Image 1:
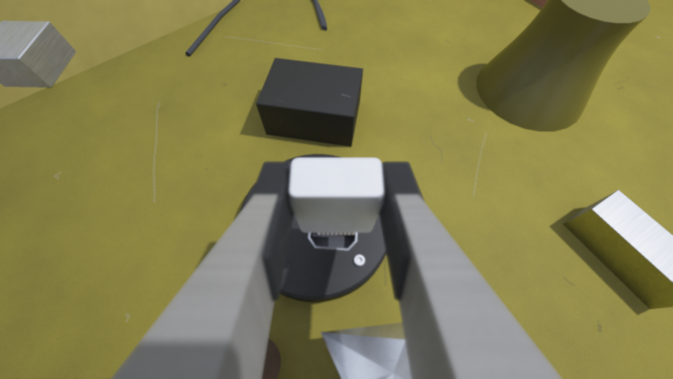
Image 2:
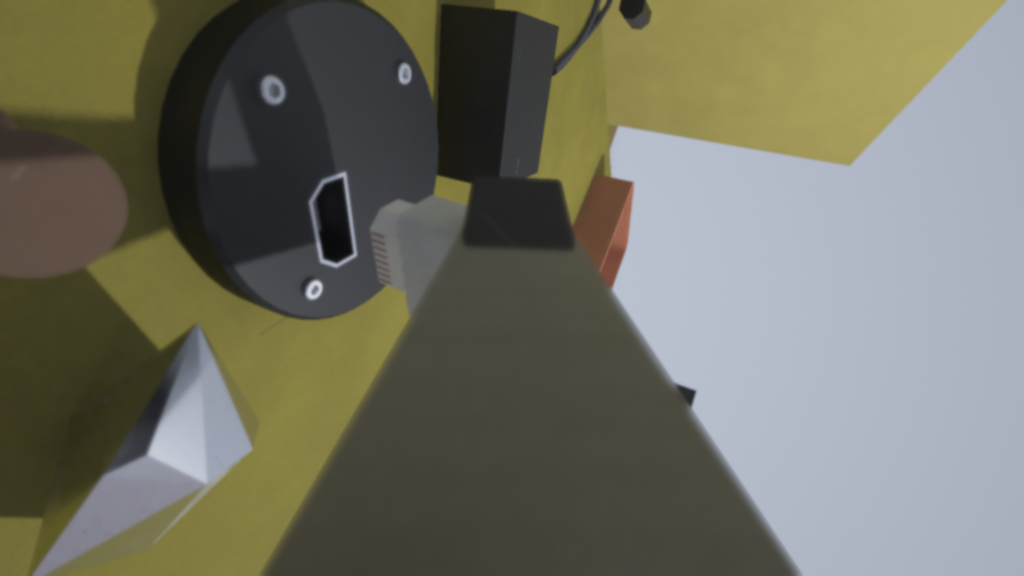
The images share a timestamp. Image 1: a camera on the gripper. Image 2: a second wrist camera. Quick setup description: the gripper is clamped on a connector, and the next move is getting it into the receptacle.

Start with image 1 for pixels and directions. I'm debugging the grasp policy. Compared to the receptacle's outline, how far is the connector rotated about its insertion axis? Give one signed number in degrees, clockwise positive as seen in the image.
-4°
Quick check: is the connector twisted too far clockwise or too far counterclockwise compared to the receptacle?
counterclockwise
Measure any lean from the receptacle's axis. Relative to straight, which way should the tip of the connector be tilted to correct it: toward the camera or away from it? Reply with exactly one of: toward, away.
toward
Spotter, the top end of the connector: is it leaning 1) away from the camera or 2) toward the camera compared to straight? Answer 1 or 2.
2
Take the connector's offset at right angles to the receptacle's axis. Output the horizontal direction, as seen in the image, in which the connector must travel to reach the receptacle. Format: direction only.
left
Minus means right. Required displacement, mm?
1.6 mm
